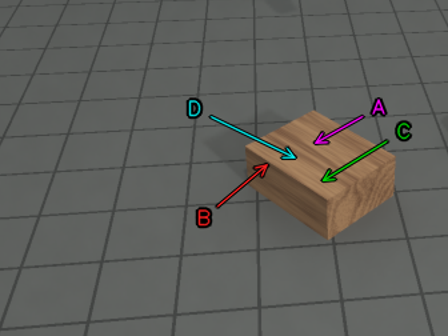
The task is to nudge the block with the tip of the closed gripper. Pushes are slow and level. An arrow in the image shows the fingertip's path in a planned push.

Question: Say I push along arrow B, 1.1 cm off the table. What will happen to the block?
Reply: It slides, and turns clockwise by about 20° (seen from above).
